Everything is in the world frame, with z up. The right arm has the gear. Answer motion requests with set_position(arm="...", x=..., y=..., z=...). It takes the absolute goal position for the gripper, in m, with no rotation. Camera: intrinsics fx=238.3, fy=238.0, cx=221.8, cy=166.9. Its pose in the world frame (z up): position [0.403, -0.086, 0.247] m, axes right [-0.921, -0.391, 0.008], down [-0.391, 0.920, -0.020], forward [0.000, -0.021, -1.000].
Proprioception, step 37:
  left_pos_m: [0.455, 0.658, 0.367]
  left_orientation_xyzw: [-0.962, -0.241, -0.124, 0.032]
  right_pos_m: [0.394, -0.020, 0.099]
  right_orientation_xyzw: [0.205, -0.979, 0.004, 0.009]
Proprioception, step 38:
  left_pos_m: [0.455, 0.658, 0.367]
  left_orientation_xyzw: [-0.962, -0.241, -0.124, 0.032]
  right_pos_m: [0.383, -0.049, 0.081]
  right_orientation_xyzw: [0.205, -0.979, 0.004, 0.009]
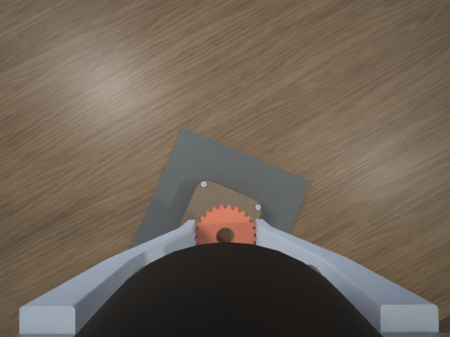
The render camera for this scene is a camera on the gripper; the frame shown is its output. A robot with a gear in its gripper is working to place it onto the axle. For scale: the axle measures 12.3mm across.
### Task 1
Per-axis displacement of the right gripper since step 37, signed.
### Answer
[-0.011, -0.029, -0.018]
